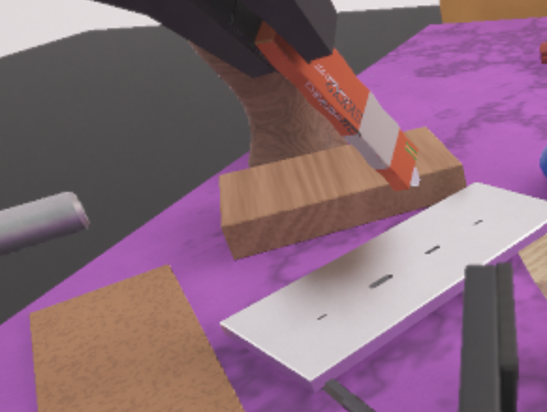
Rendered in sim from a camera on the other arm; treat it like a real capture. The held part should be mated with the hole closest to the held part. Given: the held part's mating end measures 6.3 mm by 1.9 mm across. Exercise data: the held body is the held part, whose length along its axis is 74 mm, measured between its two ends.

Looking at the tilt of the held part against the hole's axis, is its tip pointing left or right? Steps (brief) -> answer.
Tip at (417, 182)
50 mm back along its center line: (330, 85)
If it were straight, that would be at (383, 28)
The difference has a component of 61.5 px left
At about 3.63 px/mm, that's 61.5 / 3.63 = 16.9 mm
Its upper end leans asin(16.9 / 50) = 20° that way, so its tip points right
Answer: Right
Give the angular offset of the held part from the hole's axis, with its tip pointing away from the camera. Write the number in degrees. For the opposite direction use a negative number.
28
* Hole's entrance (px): (432, 249)
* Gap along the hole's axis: 26.9 mm
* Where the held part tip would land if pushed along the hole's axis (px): (433, 251)
